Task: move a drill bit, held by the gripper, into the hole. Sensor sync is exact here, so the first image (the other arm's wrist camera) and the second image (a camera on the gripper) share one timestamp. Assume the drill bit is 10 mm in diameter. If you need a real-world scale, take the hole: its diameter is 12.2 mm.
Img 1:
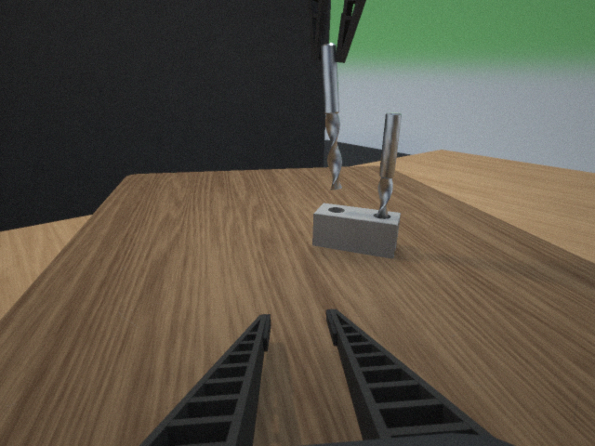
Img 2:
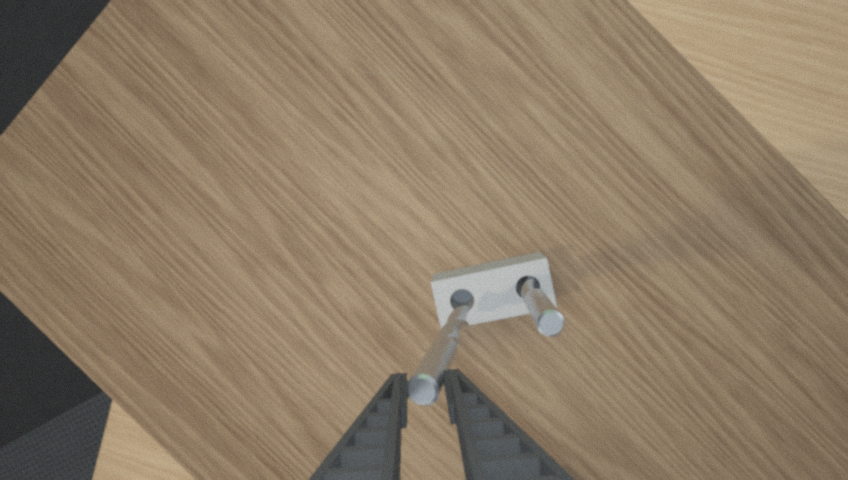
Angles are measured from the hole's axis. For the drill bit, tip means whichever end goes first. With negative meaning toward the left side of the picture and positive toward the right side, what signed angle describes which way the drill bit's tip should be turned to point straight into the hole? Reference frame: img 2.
-7.0°
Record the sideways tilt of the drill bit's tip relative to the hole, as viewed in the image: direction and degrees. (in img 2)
Right, 7.0°
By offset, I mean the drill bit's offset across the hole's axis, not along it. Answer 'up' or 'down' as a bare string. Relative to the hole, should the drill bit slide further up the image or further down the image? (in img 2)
up
